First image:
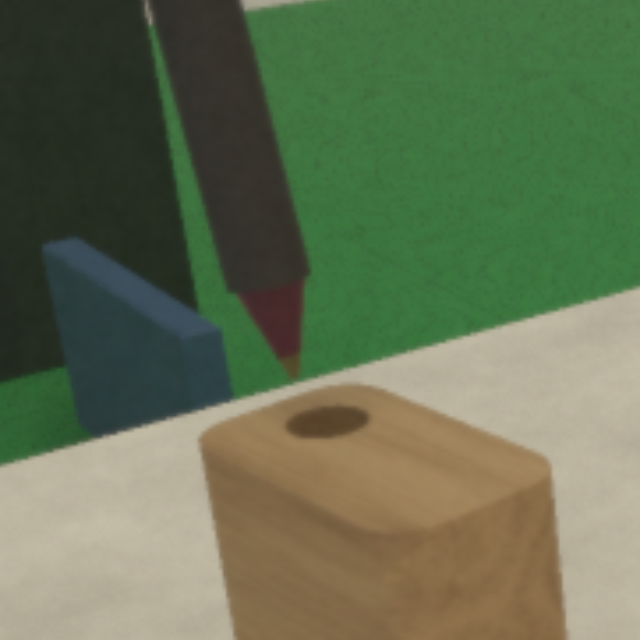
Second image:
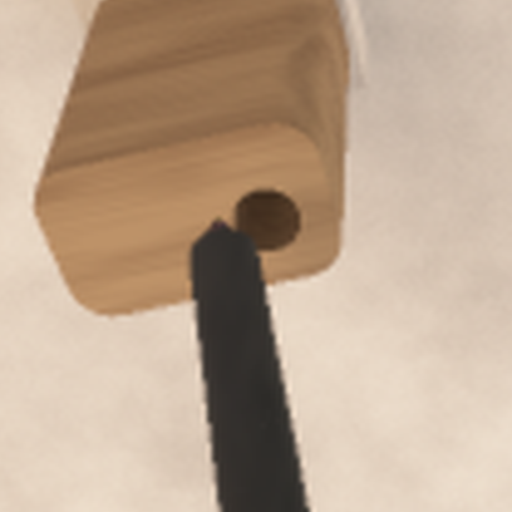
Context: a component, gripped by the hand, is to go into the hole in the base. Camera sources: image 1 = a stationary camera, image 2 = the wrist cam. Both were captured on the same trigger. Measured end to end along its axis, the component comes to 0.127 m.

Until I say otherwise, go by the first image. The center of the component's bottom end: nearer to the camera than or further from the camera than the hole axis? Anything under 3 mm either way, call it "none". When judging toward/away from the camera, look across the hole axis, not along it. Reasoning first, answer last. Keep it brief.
The first image: leading end at (294, 378), hole at (327, 422)
The second image: leading end at (218, 220), hole at (266, 220)
Let g be the gap along the axis, d the offset away from the first image's camera, and s the offset to the right in the first image
s ≈ -3.4 mm
In the first image it looks 6.3 mm out along the axis: 0.92 g + 0.38 d = 6.3
In the second image it looks -7.8 mm across the axis (right is positive): 0.99 d - 0.15 s = -7.8
Solving: g = 10.3 mm, d = -8.4 mm
Final answer: Nearer
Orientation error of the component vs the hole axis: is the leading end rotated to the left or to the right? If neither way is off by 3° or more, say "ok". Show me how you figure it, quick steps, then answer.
Leading end at (294, 378)
30 mm back along its center line: (235, 154)
If it were straight, that would be at (260, 157)
The difference has a component of 24.9 px to the left
At about 8.19 px/mm, that's 24.9 / 8.19 = 3.0 mm
Its rear end leans asin(3.0 / 30) = 6° that way, so its leading end points to the right
Final answer: Right
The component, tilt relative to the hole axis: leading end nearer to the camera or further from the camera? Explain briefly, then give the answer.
If it were straight, the component would be seen about 69° from end-on
It's seen about 77° from end-on
Its rear end leans 77 - 69 = 8° further from the camera, so its leading end points nearer to the camera
Final answer: Nearer
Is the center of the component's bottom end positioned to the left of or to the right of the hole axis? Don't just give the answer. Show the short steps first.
Leading end at (294, 378), hole at (327, 422)
Gap along the axis ≈ 10.3 mm
Pushed straight in, it lands at (305, 449)
Its miss has a component of 25.6 px to the left
Scale that way ≈ 7.53 px/mm
Offset = 25.6 / 7.53 = 3.4 mm
Final answer: Left
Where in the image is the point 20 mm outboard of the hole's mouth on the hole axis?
(307, 285)
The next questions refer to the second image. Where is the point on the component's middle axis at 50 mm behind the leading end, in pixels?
(244, 390)
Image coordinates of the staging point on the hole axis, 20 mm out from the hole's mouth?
(259, 285)
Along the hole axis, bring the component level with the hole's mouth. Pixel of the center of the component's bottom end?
(222, 188)
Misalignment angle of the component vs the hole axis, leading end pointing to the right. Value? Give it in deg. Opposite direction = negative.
-8
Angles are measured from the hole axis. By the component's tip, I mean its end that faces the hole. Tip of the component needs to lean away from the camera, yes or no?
No
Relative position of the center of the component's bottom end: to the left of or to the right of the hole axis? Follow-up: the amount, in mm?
Left, 8.0 mm
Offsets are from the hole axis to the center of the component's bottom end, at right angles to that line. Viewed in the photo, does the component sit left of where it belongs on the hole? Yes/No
Yes
